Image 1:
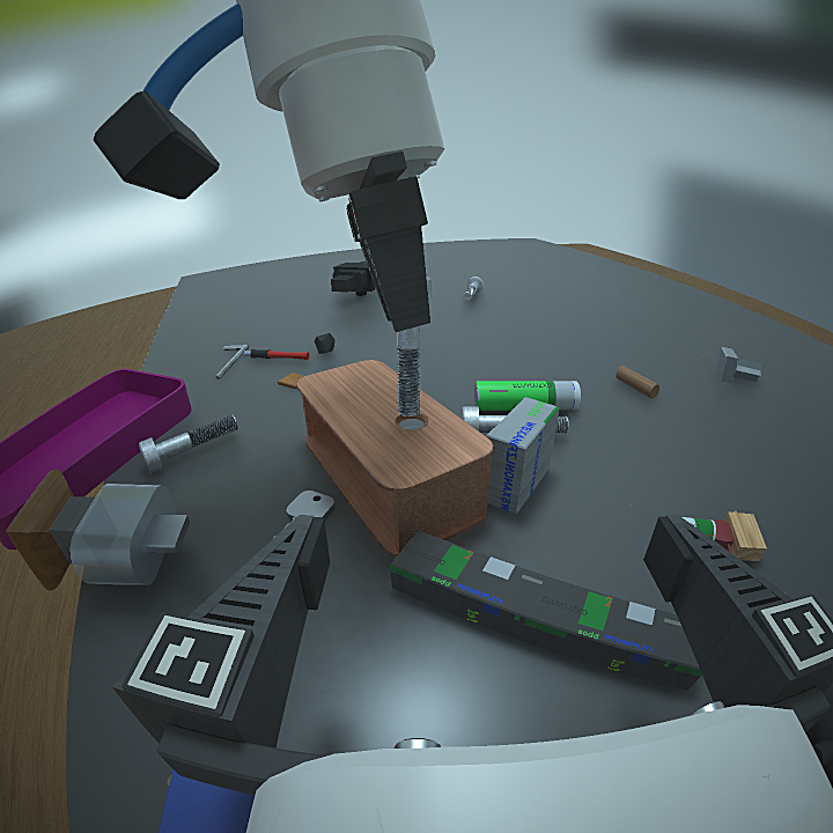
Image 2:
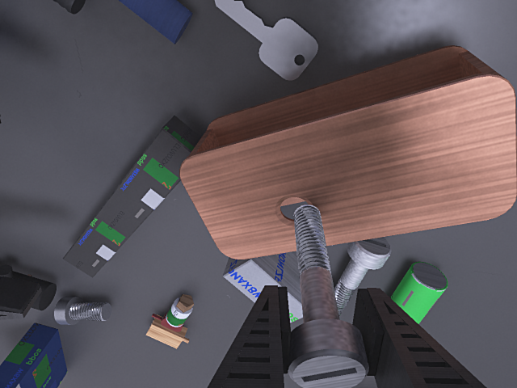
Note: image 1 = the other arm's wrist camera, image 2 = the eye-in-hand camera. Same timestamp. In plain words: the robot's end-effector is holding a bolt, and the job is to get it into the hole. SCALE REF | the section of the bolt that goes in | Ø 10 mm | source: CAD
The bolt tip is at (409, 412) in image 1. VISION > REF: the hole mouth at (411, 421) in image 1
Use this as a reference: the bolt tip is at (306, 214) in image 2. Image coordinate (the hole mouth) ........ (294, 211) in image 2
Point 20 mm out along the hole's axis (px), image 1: (410, 379)
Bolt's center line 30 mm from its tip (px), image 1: (408, 346)
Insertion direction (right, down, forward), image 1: [0.01, 0.87, 0.50]
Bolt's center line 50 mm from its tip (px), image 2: (324, 339)
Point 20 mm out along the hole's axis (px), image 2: (289, 247)
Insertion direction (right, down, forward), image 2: [0.17, -0.55, 0.82]
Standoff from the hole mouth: 2 mm
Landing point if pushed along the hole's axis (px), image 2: (307, 211)
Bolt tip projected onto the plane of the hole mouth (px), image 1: (409, 415)

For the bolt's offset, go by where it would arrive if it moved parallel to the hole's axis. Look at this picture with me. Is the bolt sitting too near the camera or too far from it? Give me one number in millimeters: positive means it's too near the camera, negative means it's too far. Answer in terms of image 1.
-4 mm

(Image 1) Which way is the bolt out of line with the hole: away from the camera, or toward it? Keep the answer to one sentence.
It is out of line away from the camera.

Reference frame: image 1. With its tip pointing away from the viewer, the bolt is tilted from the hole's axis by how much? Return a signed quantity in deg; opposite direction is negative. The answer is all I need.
-9

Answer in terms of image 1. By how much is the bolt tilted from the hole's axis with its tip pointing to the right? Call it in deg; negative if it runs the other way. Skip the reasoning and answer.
-1

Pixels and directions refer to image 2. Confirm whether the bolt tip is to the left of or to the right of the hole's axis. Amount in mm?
Right, 5 mm

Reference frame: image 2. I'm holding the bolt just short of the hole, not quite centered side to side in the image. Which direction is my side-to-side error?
Rightward.
